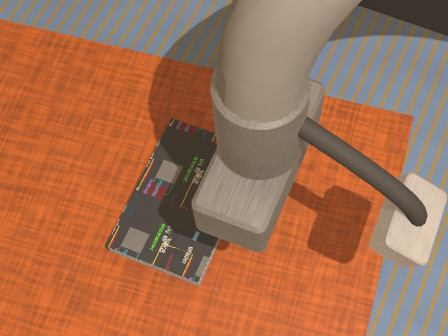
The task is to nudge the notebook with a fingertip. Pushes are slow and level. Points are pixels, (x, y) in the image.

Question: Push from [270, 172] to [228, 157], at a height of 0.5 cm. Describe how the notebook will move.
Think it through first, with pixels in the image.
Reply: In the image, it goes mostly left.
The center of mass is at [184, 198].
The push's line passes above the center of mass.
Pushing left, above the center of mass, turns it counterclockwise.
Answer: It slides, and turns counterclockwise by about 15° (seen from above).
